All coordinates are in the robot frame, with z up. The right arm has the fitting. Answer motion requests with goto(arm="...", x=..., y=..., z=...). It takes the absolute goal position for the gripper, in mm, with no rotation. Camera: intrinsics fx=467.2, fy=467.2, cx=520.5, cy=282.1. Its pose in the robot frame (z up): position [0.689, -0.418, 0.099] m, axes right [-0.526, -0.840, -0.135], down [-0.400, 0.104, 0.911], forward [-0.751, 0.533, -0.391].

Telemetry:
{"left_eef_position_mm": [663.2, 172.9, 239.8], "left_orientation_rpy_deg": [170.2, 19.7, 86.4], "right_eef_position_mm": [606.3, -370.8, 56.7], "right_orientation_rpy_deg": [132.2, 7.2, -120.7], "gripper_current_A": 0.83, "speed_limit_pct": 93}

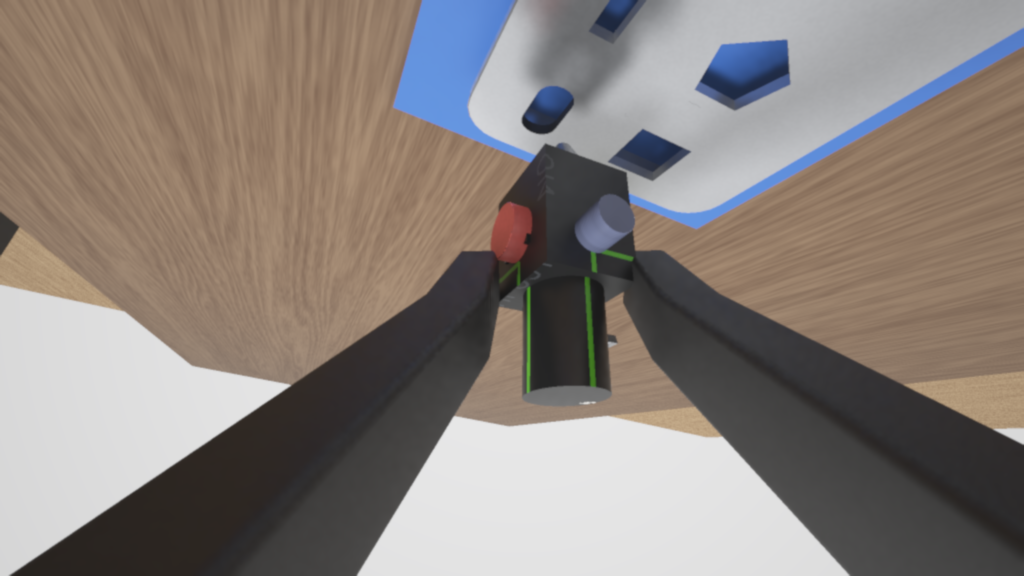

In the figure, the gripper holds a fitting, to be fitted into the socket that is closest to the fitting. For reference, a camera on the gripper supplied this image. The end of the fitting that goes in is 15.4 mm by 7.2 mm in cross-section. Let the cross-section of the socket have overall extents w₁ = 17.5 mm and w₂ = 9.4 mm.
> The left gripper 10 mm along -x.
goto(arm="left", x=653.2, y=172.9, z=239.8)

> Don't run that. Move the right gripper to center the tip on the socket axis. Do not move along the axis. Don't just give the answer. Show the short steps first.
Now at [606.3, -370.8, 56.7]
Move by [6.0, 1.1, 0.0]
x: 606.3 + 6.0 = 612.3
y: -370.8 + 1.1 = -369.7
z: 56.7 + 0.0 = 56.7
Answer: goto(arm="right", x=612.3, y=-369.7, z=56.7)
